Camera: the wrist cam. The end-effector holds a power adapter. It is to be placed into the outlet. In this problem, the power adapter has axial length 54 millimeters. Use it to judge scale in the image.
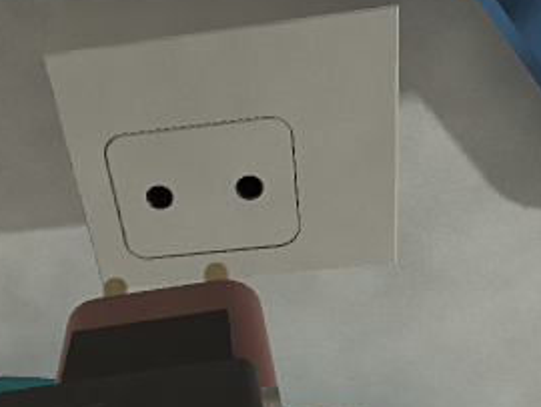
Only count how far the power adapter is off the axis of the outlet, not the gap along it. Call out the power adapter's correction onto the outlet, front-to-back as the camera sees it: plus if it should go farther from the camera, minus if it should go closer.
-3.2 mm
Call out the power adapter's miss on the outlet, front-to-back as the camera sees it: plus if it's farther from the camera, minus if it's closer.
+3.2 mm
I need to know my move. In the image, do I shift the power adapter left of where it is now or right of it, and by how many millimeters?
Right of it, 5.9 mm
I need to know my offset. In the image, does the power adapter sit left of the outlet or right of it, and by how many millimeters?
Left of it, 5.9 mm
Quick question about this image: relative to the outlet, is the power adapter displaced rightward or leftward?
It's displaced leftward.
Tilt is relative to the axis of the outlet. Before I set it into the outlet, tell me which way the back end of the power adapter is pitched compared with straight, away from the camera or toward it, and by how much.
Toward the camera by 8.9°
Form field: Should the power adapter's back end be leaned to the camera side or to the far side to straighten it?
The back end should be leaned 8.9° to the far side.
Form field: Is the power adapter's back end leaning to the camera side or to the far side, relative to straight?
The back end leans 8.9° to the camera side.
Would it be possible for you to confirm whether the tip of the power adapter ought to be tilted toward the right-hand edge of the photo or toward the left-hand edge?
It ought to be tilted toward the right-hand edge.
